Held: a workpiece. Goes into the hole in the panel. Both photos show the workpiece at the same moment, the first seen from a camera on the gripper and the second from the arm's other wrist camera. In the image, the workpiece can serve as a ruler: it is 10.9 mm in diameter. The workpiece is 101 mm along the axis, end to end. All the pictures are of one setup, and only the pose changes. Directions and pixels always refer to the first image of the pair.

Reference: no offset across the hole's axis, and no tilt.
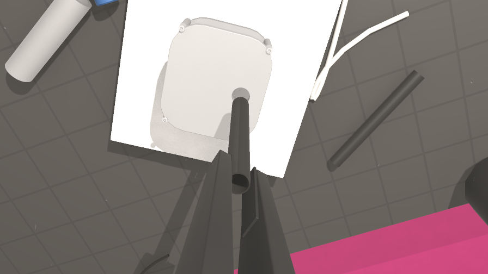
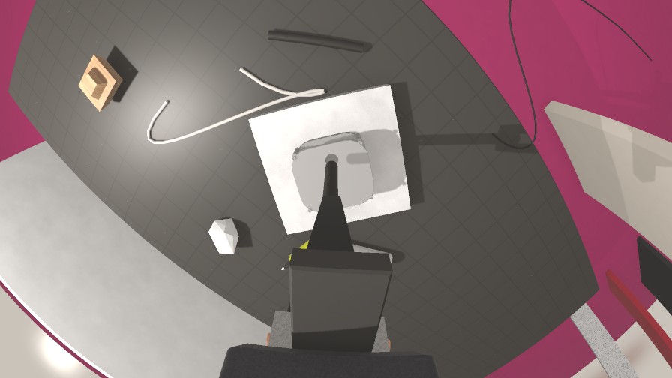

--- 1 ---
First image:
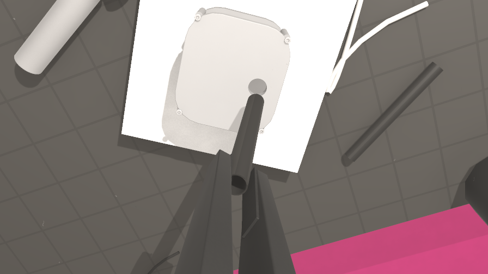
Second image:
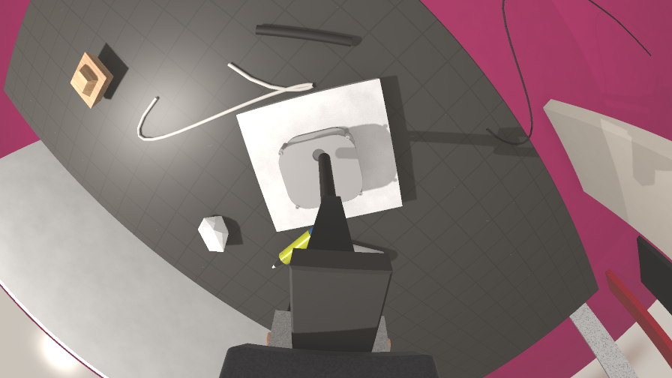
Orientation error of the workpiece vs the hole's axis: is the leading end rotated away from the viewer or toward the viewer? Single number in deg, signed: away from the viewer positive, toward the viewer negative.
-1
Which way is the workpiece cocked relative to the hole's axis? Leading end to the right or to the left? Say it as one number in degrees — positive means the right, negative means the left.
6
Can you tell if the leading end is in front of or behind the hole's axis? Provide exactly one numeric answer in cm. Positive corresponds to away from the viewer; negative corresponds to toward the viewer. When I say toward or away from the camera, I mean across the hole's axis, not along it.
0.5
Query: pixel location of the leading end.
(255, 101)
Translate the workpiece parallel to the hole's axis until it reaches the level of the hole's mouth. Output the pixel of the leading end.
(255, 95)

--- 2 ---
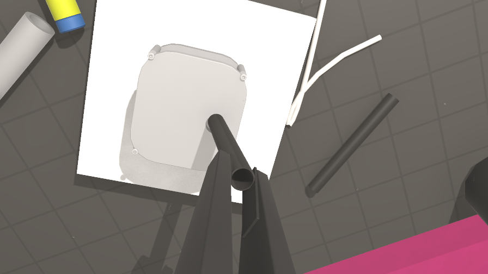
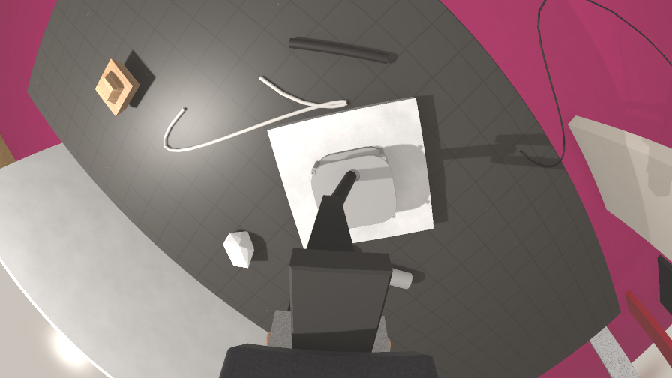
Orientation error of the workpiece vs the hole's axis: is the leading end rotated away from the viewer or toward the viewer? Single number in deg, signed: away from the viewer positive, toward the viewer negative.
5
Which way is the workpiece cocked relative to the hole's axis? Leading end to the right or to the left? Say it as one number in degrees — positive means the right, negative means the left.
-6
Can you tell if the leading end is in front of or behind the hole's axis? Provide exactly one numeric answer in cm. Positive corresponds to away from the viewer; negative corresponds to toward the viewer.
-0.2
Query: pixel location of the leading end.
(216, 121)
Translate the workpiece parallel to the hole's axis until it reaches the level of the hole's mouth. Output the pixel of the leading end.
(216, 121)

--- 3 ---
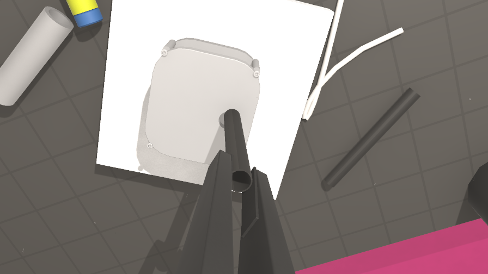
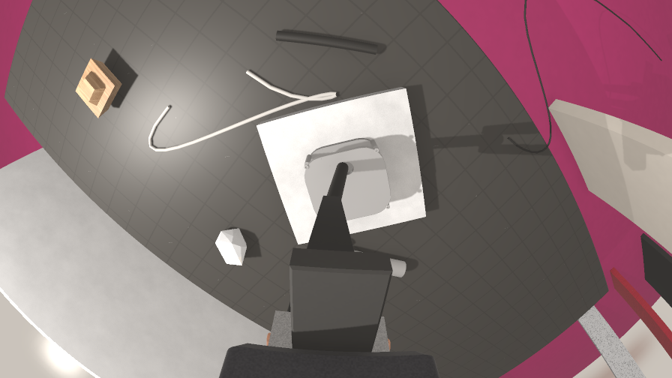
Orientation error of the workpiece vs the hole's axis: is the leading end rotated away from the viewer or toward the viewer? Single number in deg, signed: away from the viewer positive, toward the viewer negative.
6
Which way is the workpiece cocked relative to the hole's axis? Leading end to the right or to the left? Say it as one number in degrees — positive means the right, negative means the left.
-3
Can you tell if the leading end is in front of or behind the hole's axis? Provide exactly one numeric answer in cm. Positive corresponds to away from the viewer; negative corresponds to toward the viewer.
-0.3
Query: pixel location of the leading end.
(232, 116)
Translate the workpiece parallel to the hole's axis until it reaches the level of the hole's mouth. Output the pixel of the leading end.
(232, 116)
